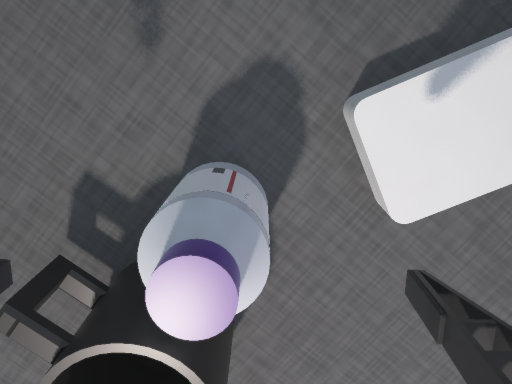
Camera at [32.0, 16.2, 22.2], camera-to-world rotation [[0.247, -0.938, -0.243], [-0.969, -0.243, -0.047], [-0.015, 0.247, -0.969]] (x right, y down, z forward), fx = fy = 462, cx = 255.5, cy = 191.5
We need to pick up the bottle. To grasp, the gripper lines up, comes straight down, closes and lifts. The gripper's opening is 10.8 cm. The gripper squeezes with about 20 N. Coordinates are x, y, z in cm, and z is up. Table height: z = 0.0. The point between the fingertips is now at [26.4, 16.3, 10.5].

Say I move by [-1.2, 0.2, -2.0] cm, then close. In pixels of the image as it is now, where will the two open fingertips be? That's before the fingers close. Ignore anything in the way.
[33, 276] and [368, 285]

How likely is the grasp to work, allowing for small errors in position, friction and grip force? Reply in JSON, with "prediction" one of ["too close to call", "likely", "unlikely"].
{"prediction": "likely"}
